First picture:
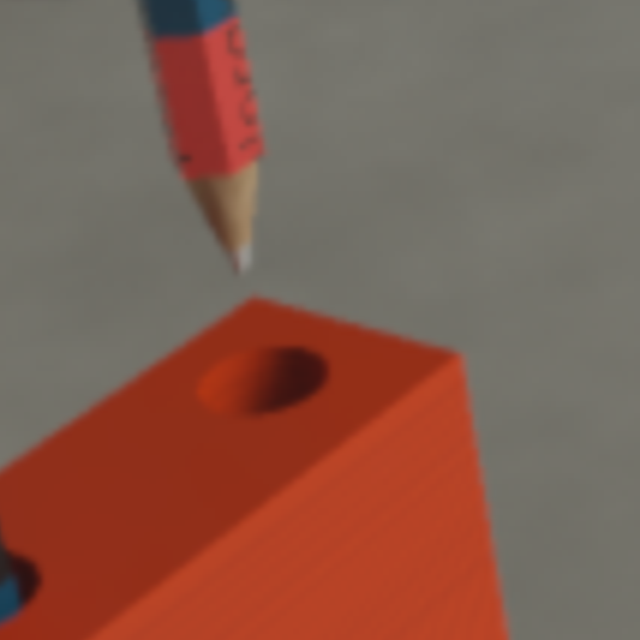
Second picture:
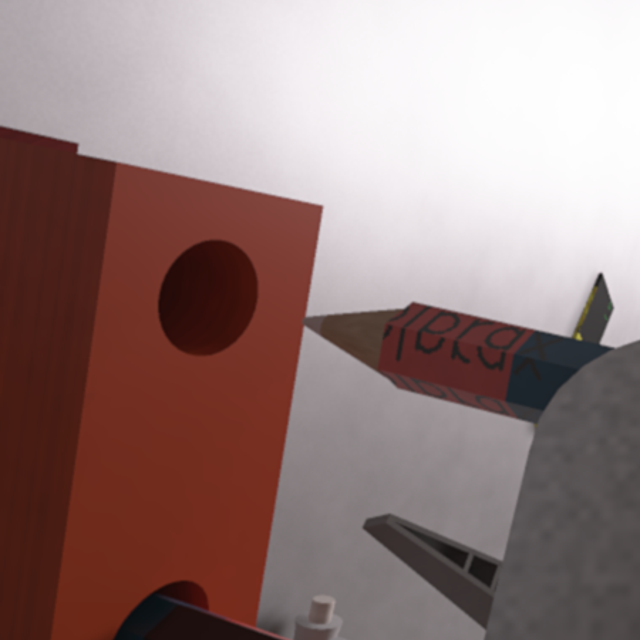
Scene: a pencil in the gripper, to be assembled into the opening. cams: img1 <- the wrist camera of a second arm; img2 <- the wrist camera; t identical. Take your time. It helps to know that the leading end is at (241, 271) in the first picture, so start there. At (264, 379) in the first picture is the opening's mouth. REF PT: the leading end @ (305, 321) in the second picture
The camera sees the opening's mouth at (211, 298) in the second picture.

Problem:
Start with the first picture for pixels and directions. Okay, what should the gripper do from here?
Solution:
It's lined up and straight, so slide it straight in.
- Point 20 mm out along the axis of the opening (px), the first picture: (222, 178)
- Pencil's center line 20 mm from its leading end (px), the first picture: (197, 60)
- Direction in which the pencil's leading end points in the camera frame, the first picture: [0.18, 0.87, 0.46]
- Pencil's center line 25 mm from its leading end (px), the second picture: (542, 378)
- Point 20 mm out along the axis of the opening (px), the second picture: (386, 340)
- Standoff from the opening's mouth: 11 mm
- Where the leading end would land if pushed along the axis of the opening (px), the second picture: (211, 298)
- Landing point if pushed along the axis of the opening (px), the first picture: (264, 379)

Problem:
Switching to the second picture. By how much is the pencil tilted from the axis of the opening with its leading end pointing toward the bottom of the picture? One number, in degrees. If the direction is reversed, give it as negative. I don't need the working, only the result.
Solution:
0.0

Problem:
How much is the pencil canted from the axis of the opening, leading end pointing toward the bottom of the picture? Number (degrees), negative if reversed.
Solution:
0.0
